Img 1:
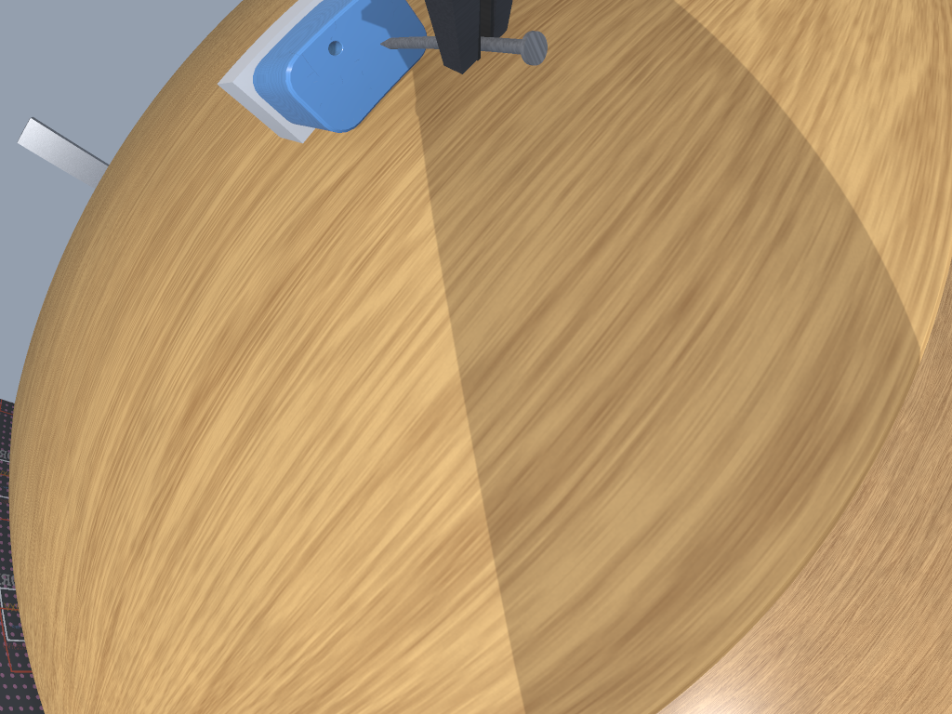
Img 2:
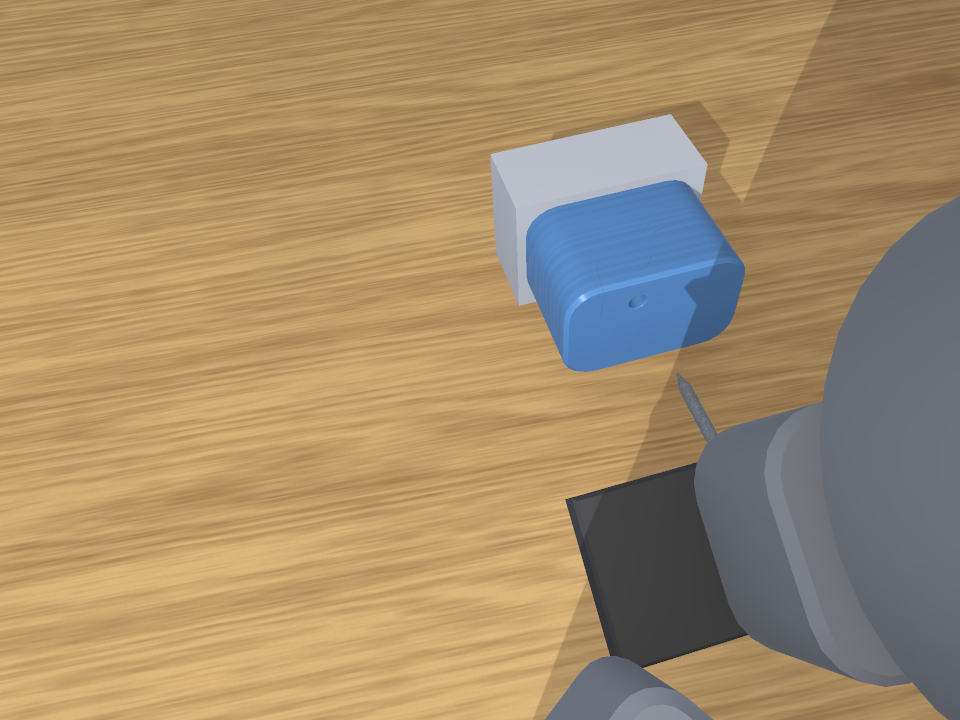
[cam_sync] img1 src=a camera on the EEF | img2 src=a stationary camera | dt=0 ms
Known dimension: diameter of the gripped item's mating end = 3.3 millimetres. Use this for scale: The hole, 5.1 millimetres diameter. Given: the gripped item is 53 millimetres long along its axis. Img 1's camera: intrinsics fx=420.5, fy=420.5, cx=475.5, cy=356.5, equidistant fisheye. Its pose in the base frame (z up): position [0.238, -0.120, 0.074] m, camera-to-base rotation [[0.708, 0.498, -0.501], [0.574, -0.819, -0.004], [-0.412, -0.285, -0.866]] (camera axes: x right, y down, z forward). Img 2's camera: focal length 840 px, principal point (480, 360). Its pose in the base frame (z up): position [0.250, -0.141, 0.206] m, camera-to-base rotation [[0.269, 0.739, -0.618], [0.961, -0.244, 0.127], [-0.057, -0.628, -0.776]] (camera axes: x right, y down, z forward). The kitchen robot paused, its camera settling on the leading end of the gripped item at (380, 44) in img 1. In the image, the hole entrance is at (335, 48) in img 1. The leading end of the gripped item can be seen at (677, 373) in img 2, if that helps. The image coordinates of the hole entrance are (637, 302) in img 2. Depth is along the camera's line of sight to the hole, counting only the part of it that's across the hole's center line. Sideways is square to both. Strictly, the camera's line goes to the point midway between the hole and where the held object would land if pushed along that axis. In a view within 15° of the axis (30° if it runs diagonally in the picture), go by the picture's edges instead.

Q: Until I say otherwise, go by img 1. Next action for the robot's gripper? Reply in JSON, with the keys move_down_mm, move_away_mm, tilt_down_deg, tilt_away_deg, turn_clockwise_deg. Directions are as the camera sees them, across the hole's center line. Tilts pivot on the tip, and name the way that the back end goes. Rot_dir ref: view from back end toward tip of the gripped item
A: {"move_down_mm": 0.0, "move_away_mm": 0.0, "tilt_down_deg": -1, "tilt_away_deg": 0, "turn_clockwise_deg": 0}
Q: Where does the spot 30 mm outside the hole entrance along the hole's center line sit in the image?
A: (387, 43)
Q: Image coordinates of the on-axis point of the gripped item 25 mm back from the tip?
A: (439, 42)
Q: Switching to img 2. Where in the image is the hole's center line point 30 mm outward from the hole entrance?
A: (682, 383)
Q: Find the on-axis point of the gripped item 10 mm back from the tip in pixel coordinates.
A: (693, 403)
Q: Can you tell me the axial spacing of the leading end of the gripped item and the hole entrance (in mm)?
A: 27
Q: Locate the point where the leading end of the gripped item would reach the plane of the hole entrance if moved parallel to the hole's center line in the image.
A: (637, 302)
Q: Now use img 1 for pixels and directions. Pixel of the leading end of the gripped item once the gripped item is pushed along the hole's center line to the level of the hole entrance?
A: (335, 48)
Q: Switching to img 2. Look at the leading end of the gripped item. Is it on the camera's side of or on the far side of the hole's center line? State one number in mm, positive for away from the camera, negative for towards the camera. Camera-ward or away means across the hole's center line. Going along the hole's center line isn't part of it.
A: 0
